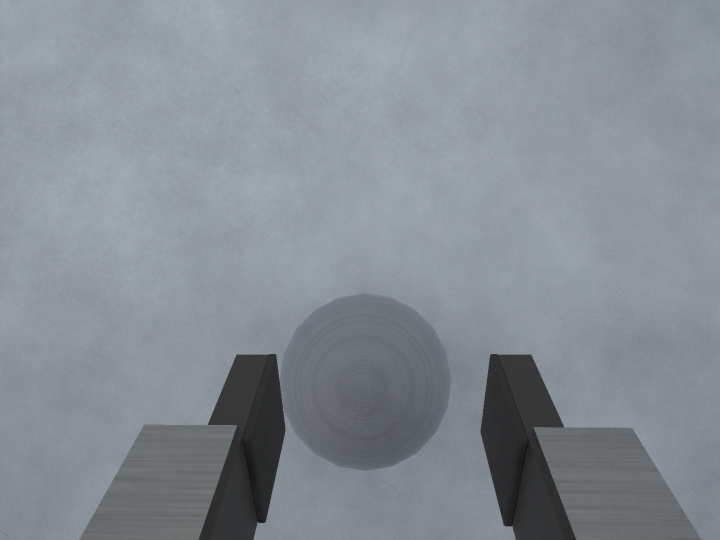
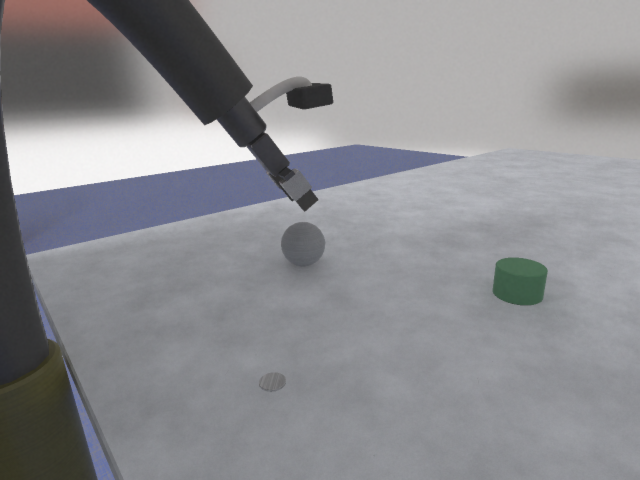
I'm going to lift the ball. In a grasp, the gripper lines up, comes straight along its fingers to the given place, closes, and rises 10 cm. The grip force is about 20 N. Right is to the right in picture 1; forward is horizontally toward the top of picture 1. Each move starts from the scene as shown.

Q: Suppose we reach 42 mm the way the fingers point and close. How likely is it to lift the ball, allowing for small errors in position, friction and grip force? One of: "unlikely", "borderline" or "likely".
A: unlikely

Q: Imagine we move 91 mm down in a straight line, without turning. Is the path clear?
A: No.
